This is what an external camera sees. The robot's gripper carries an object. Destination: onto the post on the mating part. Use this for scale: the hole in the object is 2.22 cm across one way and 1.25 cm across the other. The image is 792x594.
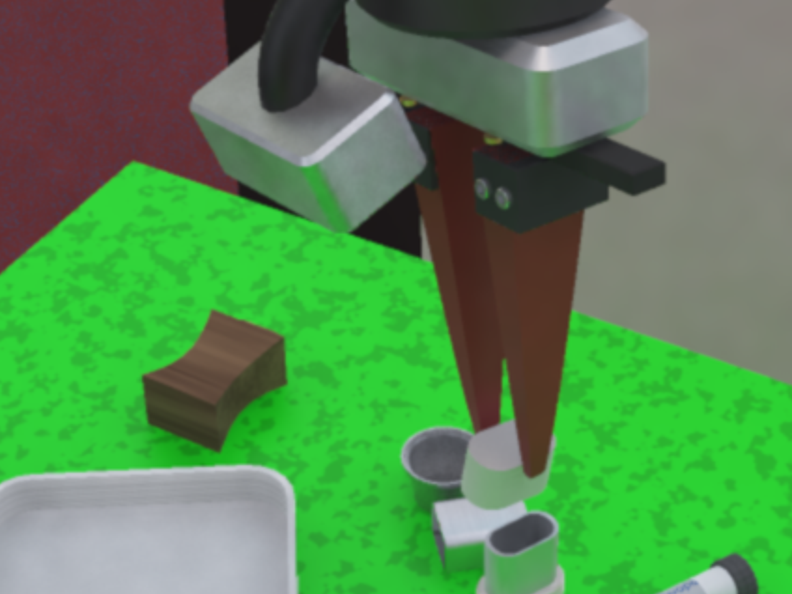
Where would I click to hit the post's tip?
(521,533)
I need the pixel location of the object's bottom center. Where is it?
(504,484)
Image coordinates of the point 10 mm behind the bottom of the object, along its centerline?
(509,458)
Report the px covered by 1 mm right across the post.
3.7
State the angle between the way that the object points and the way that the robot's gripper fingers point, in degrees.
17
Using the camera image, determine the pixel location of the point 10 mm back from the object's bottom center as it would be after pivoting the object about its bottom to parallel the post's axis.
(504,457)
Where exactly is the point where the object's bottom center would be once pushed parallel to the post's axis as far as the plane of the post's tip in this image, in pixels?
(503,522)
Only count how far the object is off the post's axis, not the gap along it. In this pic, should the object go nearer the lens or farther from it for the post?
Nearer
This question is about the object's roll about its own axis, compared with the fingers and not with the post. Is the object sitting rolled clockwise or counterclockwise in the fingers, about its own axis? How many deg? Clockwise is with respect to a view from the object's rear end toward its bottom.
3° clockwise
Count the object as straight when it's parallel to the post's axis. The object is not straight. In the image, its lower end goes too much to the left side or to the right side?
left
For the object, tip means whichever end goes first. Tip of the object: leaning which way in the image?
Left
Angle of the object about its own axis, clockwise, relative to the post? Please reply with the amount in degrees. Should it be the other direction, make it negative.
+2
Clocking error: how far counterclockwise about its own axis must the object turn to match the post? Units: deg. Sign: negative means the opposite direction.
+2
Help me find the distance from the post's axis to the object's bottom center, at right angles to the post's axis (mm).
6.6
